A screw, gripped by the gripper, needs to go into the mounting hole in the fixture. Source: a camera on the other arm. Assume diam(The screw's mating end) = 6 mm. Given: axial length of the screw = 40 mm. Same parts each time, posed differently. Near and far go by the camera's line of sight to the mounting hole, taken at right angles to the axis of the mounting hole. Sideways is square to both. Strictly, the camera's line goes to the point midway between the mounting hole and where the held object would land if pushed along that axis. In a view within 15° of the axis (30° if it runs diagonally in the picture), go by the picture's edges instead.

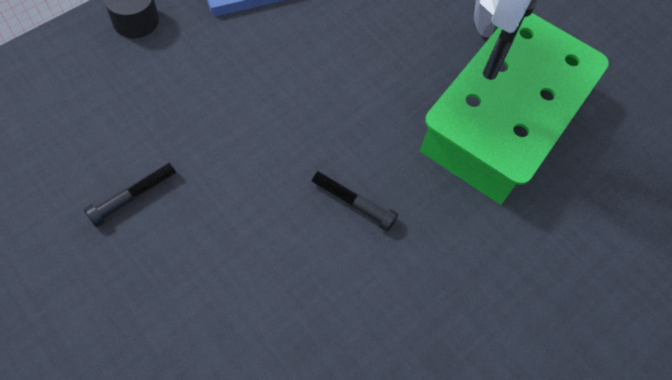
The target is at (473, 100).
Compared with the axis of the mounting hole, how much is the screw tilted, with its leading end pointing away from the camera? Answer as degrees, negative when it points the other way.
-5
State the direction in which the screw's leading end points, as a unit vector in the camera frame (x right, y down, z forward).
[-0.10, 0.51, 0.85]

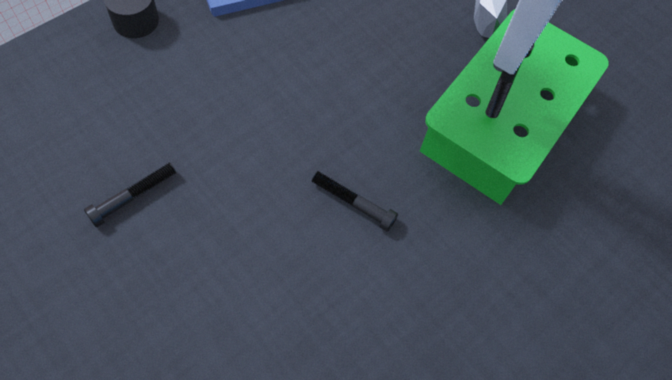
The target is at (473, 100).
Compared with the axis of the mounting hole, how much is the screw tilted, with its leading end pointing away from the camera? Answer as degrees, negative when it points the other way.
-9
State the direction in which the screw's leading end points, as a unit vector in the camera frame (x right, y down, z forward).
[-0.09, 0.58, 0.81]

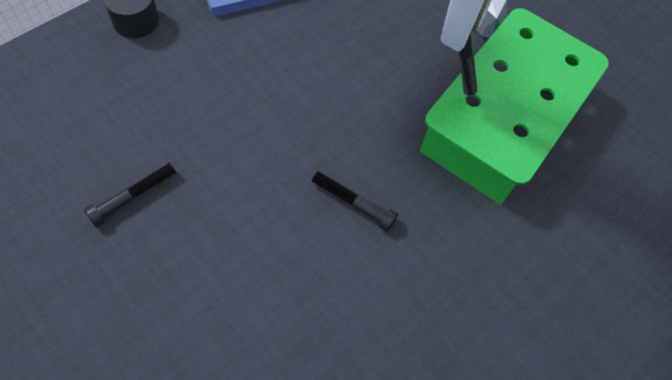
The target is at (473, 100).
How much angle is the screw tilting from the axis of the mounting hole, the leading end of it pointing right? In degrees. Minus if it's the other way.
21
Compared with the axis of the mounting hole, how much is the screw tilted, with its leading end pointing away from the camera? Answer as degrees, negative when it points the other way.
-3
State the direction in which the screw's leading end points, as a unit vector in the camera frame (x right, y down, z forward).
[0.24, 0.60, 0.76]

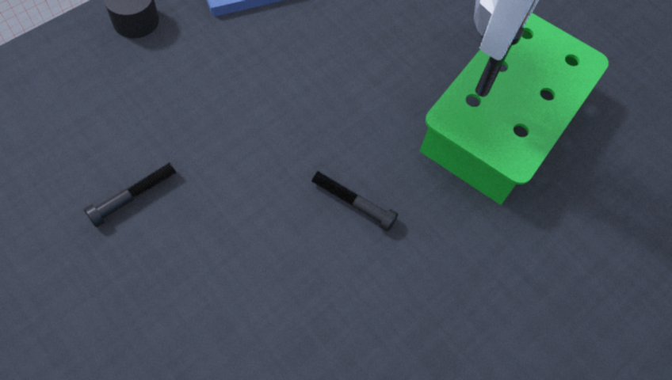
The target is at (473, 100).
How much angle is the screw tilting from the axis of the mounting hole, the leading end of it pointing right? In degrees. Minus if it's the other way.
0
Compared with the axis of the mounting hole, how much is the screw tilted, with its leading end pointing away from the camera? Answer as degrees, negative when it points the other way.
0
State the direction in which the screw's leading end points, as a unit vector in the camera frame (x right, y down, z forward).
[-0.07, 0.44, 0.90]

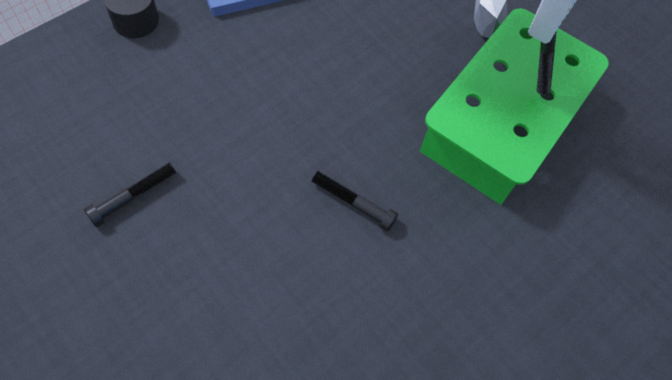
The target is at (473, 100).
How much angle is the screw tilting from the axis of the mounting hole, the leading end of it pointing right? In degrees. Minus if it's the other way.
20
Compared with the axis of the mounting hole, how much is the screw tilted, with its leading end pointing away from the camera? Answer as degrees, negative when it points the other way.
-10
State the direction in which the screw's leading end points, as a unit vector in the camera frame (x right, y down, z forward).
[0.16, 0.70, 0.70]

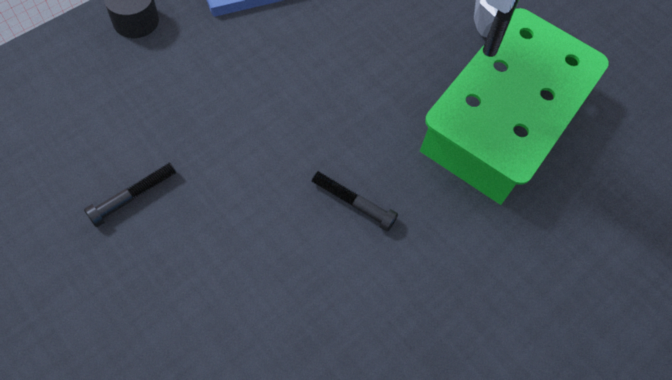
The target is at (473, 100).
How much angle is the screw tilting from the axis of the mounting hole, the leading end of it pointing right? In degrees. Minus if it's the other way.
2
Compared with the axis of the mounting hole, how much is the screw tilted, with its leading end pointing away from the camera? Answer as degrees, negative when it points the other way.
1
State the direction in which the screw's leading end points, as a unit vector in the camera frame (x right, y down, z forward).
[-0.03, 0.43, 0.90]

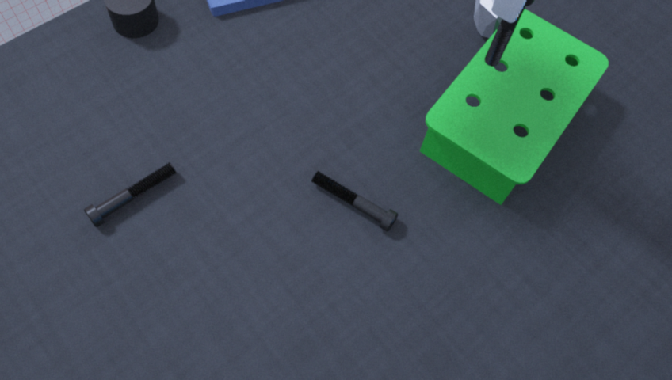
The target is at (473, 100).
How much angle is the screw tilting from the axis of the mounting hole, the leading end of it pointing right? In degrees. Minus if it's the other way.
0
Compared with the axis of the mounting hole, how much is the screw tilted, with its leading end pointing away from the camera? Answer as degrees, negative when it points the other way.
0
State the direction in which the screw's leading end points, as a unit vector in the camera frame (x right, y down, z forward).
[-0.07, 0.44, 0.90]

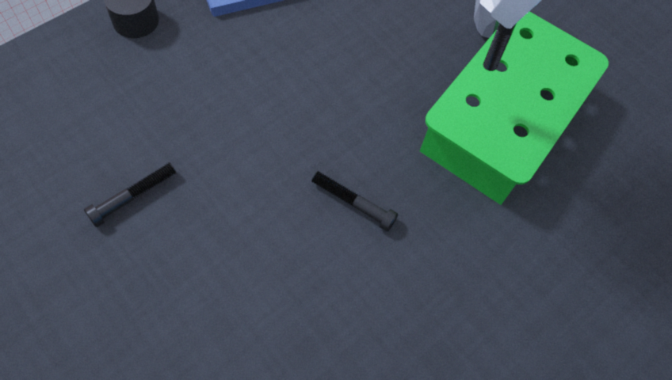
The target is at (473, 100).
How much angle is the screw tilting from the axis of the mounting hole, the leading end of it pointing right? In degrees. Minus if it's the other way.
1
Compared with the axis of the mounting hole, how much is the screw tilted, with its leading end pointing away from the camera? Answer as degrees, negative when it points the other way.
-1
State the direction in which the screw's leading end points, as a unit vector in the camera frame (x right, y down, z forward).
[-0.06, 0.47, 0.88]
